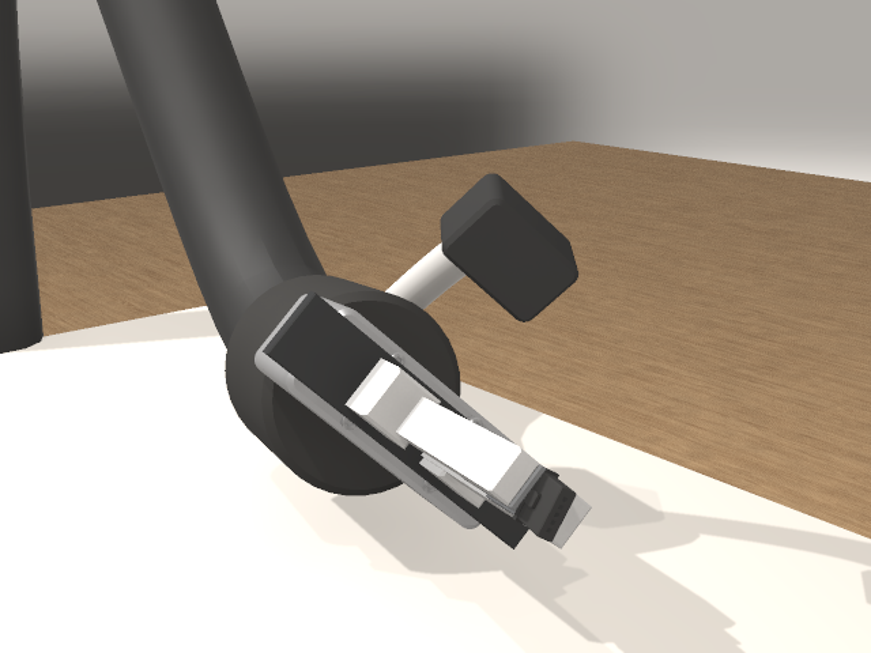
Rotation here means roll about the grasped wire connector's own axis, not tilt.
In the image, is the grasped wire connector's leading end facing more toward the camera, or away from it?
Toward
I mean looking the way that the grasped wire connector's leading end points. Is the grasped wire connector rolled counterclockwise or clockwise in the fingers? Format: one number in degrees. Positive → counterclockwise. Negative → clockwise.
-13
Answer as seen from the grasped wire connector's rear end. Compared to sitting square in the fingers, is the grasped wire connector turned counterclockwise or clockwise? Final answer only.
Clockwise
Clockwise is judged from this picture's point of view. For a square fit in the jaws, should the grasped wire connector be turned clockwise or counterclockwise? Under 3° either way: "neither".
Clockwise
